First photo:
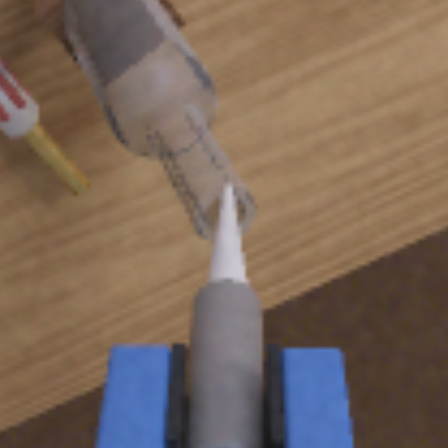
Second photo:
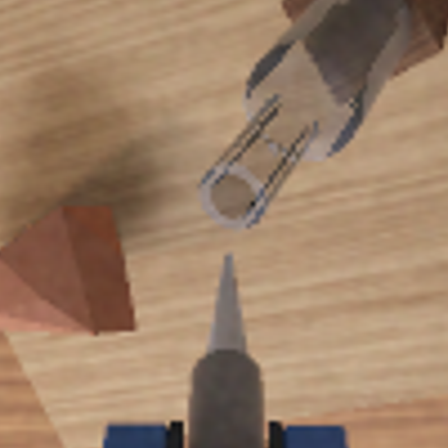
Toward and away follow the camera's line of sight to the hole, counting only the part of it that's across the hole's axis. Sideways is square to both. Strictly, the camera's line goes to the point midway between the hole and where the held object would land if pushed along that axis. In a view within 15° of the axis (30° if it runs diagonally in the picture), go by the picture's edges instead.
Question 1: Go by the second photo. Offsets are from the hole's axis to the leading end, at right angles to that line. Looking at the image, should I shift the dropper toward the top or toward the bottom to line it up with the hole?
Shift it toward the top of the image.
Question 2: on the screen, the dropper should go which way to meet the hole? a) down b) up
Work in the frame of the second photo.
b
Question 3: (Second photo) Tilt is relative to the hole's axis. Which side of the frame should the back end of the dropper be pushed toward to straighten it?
Left
